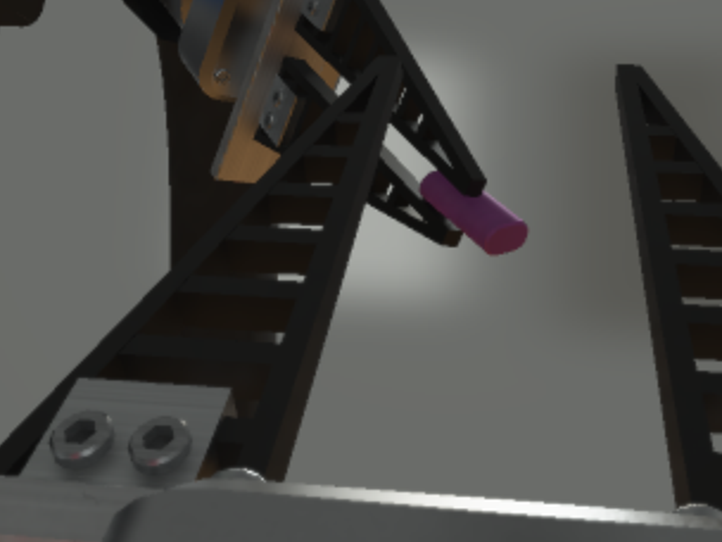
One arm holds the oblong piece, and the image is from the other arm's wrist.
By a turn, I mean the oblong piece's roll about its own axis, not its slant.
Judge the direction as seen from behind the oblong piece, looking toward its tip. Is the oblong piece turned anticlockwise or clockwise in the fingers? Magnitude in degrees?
18° clockwise
